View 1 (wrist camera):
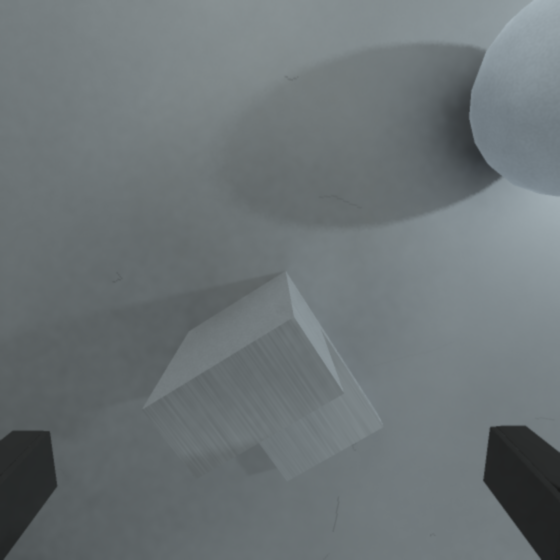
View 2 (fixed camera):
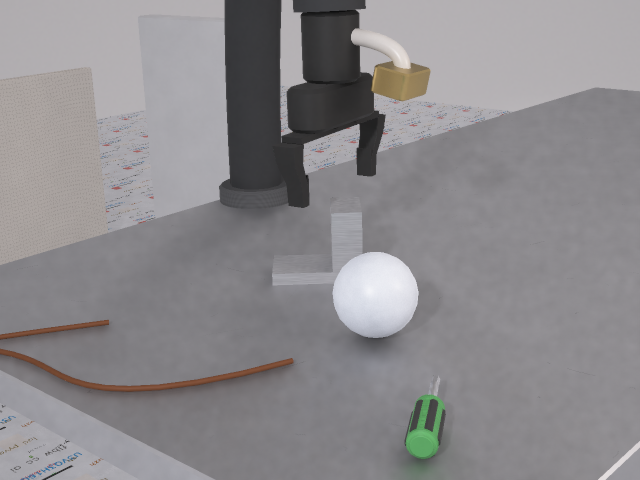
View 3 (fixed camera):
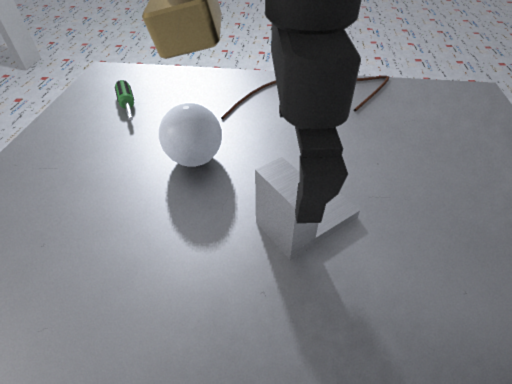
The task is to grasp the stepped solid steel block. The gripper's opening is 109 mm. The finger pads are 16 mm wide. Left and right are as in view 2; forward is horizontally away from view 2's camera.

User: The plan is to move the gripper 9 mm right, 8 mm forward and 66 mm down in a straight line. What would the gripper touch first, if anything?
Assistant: Nothing
